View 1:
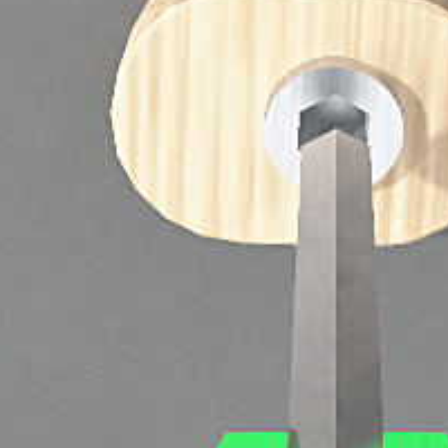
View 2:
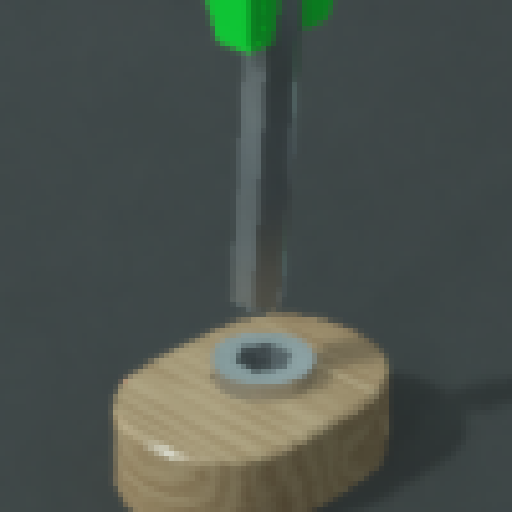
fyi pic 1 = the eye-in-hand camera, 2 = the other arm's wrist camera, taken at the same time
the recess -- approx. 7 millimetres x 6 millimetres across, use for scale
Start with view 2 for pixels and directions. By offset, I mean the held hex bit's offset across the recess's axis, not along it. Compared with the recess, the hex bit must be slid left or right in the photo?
Right

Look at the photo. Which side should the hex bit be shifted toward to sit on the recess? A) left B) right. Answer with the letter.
B

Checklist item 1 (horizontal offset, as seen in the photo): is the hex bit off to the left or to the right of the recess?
Left

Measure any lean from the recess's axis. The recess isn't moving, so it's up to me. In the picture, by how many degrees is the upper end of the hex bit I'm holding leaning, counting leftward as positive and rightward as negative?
-3°

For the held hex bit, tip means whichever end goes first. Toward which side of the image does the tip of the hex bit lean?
Left

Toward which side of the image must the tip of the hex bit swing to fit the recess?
Right

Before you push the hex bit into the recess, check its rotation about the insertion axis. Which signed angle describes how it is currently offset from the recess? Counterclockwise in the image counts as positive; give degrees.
+3°

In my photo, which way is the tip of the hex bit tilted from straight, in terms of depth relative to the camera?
Away from the camera

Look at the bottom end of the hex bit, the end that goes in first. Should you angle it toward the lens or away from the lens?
toward

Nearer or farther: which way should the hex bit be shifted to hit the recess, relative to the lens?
Nearer
